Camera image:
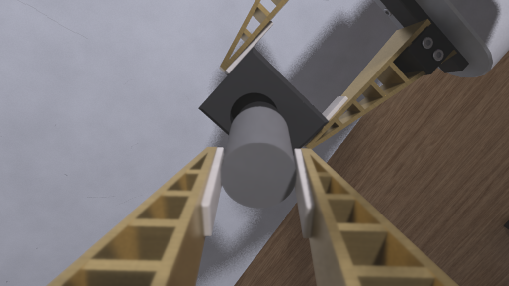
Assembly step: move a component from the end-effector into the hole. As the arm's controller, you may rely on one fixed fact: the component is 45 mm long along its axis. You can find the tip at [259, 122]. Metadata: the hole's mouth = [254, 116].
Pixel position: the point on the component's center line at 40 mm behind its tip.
[258, 168]
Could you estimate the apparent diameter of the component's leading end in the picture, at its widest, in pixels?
44 px
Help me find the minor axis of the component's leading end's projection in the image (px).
40 px
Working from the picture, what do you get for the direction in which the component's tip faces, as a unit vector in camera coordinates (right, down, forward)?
[0.02, -0.42, 0.91]
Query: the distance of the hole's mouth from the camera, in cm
15.1 cm
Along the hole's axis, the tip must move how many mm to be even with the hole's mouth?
Unclear from nearly end-on: about 0 to 16 mm. A look from the side would settle it.
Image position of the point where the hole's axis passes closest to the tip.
[253, 122]
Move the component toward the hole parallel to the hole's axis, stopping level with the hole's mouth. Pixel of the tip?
[259, 117]
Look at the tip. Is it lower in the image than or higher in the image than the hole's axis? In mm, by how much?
Lower, 0.1 mm
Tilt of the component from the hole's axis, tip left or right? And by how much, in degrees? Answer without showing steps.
Right, 1°
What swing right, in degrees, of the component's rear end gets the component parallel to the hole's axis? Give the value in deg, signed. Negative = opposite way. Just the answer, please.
1
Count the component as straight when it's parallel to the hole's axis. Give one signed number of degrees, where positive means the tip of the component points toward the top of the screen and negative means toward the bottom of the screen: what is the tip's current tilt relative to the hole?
8
